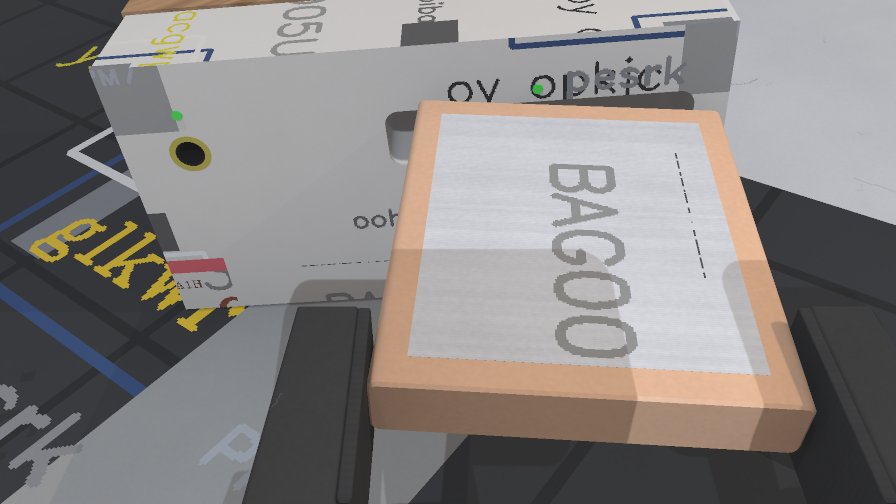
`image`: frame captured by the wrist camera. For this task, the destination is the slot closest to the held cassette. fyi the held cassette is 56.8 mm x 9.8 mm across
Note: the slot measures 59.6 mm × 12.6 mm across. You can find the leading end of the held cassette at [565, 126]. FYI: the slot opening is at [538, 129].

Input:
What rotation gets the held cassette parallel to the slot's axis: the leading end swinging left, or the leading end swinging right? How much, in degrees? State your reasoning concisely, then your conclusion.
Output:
Leading end at [565, 126]
50 mm back along its center line: [577, 311]
If it were straight, that would be at [602, 309]
The difference has a component of 24.0 px left
At about 6.89 px/mm, that's 24.0 / 6.89 = 3.5 mm
Its back end leans asin(3.5 / 50) = 4° that way, so its leading end points right
Final answer: left, 4°
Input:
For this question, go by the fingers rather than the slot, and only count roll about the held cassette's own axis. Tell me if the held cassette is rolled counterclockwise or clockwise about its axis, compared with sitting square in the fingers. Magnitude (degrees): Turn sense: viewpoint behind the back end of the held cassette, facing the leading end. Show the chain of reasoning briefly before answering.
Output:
Across its leading end, its midline runs from [421, 120] to [712, 131]
Square in the fingers, that would run from [421, 120] to [712, 131]
So it's rolled about 0°
Final answer: 0°
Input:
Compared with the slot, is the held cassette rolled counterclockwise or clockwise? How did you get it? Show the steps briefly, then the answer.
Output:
Across its leading end, its midline runs from [421, 120] to [712, 131]
Matched to the slot, that would run from [421, 131] to [714, 121]
So it's rolled about 5° clockwise
Final answer: clockwise
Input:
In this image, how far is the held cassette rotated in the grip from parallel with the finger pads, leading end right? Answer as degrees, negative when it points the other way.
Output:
4
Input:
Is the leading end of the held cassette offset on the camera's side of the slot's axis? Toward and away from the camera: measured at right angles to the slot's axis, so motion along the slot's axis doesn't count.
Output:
yes
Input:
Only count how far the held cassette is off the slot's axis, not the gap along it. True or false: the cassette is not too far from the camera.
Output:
True
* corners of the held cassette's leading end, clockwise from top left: [420, 100], [717, 111], [708, 151], [421, 140]
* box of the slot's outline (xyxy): [383, 89, 695, 166]
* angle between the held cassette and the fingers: 4°
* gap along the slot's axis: 2.1 mm
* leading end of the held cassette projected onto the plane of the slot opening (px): [564, 120]
